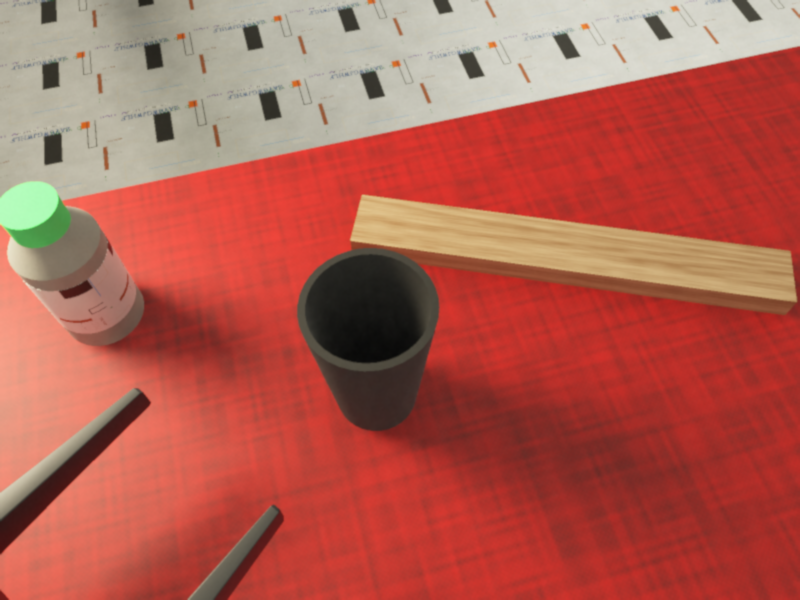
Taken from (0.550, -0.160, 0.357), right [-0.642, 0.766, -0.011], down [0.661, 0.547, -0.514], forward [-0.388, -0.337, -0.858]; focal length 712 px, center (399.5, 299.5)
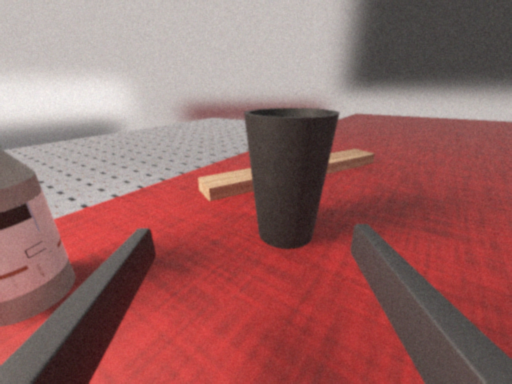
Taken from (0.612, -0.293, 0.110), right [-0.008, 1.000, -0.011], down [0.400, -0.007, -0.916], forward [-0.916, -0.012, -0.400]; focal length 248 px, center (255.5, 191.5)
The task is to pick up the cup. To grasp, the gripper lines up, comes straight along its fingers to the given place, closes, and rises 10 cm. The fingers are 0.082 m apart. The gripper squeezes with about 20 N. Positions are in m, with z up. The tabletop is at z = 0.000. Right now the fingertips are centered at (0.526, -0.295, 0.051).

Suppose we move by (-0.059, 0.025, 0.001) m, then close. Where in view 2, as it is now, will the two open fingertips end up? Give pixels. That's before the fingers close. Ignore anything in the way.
(229, 185) and (359, 183)

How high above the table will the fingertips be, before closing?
0.052 m

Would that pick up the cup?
No
